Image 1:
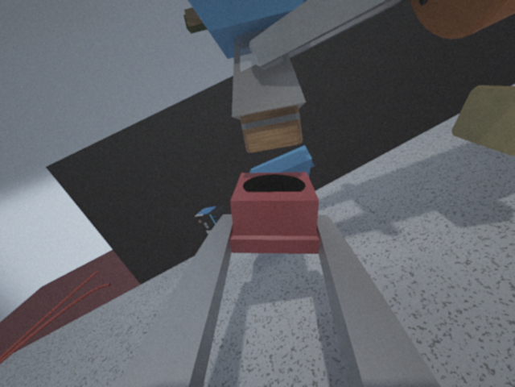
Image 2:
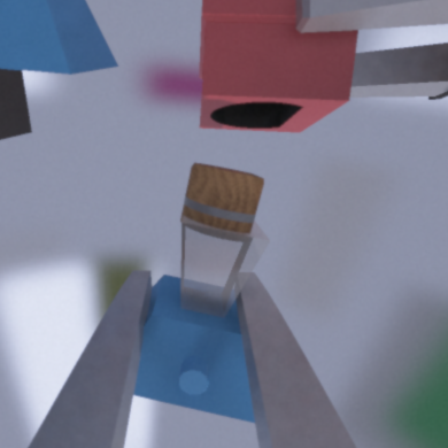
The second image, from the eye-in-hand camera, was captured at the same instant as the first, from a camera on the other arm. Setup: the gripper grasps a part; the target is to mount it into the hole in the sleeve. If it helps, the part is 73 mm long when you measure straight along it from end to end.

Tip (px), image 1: (274, 147)
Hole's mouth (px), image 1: (273, 184)
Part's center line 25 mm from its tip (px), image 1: (266, 95)
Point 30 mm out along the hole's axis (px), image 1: (273, 124)
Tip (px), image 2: (234, 170)
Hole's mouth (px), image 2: (259, 117)
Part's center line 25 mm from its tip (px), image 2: (217, 240)
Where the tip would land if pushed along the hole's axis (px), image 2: (239, 115)
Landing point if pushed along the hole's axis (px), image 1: (274, 179)

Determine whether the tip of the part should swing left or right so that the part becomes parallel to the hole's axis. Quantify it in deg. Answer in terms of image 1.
9° left

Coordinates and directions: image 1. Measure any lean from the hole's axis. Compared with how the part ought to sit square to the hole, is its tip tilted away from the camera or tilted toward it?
Toward it

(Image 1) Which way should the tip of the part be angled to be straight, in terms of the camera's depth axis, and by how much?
Away from the camera, 8°

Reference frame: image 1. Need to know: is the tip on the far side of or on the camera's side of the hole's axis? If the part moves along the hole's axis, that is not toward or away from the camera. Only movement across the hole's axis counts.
Far side

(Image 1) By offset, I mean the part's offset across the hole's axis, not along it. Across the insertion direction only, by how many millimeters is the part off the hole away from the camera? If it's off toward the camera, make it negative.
+6.8 mm
